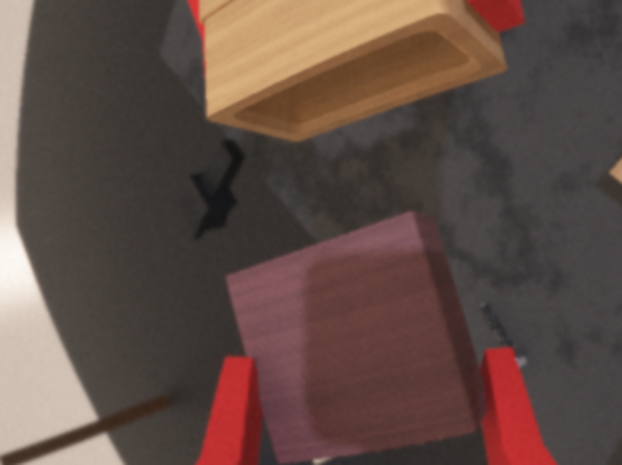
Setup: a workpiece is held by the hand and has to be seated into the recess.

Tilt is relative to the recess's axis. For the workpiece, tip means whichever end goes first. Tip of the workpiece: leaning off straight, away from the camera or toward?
Away

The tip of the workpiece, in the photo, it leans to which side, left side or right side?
left

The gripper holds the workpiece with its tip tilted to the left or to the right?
The tip is tilted to the left.

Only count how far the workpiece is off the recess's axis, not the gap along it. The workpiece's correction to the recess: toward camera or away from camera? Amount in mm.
Toward camera, 13 mm.

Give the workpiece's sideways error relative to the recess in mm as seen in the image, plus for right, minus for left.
-9 mm

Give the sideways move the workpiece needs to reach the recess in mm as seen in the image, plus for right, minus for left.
+9 mm
